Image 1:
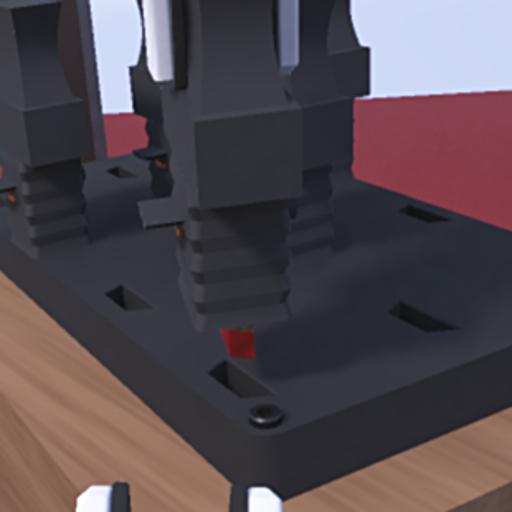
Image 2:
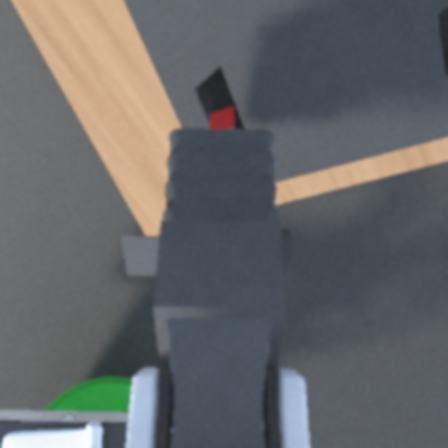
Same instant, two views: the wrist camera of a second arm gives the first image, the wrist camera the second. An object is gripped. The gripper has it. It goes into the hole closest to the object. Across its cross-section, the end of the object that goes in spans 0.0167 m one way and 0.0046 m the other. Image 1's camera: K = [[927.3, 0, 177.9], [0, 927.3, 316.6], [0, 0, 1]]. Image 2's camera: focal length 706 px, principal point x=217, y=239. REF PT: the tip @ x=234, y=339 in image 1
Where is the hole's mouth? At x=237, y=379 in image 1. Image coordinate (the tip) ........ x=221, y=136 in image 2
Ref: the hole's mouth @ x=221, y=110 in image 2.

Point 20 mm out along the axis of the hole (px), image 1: x=231, y=293
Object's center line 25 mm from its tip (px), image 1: x=230, y=232
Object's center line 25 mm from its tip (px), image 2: x=220, y=229
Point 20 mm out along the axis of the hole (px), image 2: x=221, y=168
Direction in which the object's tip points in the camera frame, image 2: [0.01, -0.77, 0.64]
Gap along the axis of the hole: 9.5 mm
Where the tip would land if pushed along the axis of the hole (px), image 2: x=221, y=110
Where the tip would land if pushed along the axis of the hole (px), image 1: x=237, y=379
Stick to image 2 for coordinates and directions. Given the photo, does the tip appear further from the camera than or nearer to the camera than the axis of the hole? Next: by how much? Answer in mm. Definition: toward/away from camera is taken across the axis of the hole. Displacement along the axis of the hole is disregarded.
0.0 mm
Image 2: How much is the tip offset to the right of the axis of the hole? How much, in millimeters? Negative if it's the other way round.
0.0
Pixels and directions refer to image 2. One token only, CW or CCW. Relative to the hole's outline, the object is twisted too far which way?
CW
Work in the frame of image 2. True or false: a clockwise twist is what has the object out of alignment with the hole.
True
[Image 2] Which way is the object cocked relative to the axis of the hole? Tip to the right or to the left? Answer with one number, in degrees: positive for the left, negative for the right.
0
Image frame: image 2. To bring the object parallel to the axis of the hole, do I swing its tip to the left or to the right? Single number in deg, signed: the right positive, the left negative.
0
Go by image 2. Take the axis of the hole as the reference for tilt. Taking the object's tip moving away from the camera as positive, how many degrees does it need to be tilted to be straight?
7°
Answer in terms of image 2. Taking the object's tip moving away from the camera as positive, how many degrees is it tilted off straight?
-7°
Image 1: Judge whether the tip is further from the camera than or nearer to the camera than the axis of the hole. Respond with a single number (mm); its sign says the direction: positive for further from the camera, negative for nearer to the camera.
0.0
